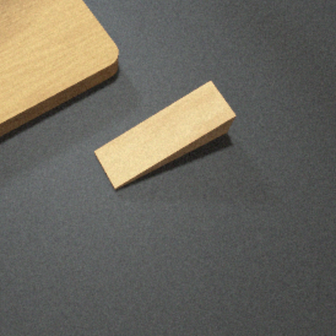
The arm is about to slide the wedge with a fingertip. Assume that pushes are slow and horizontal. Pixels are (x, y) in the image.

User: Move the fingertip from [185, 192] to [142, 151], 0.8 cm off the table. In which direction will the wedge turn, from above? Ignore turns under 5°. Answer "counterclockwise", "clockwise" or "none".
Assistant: clockwise
